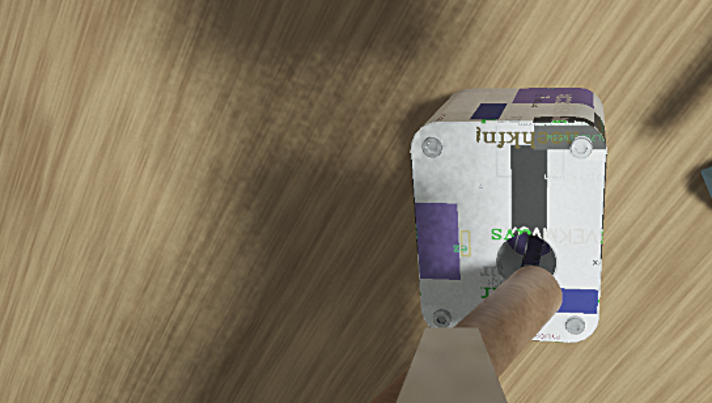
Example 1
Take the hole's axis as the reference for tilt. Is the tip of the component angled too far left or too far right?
Too far right

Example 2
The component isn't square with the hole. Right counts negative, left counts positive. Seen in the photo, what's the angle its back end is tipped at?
18.9°

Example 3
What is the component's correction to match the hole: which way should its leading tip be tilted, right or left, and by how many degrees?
Left, 18.9 degrees

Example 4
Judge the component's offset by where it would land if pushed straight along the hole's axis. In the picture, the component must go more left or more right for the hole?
More left

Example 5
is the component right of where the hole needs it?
yes

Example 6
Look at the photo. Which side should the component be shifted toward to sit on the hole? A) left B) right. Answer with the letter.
A

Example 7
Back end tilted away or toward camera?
away

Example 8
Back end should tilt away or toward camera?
toward

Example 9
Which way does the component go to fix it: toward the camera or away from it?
Toward the camera, 3.3 mm.
